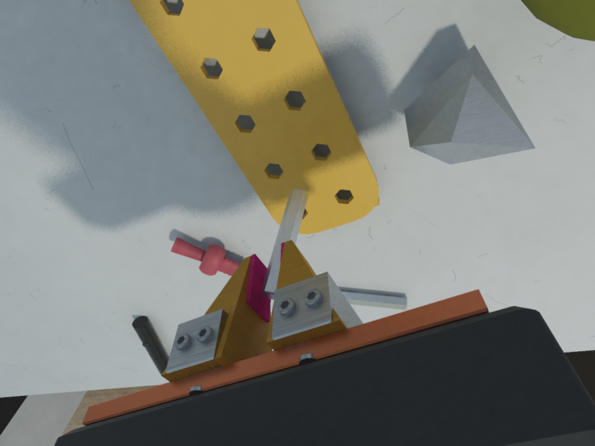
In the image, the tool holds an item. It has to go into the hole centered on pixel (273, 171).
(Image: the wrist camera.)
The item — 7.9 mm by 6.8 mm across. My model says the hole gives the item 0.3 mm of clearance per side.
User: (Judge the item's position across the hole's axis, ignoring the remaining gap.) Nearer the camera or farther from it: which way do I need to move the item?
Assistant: Nearer the camera.
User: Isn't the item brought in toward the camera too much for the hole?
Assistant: No
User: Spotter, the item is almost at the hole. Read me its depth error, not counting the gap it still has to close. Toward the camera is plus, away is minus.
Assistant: -1.7 mm
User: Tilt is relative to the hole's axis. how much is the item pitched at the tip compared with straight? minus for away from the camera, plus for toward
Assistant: +21°
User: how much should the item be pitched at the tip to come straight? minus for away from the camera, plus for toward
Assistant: -21°
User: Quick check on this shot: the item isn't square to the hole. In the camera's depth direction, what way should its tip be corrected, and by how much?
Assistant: Away from the camera, 21°
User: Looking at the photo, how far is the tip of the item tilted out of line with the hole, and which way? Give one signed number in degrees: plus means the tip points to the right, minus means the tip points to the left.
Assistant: 2°
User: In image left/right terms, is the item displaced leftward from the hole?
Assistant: No
